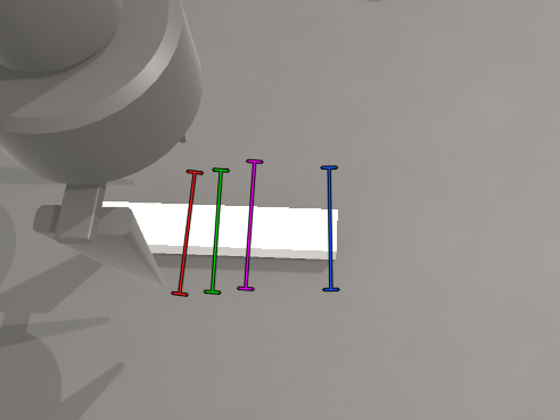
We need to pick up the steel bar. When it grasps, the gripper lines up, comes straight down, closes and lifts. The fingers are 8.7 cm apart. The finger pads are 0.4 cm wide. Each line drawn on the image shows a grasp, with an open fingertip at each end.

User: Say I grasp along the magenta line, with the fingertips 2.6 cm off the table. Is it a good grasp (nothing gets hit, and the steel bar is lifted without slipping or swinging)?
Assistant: No
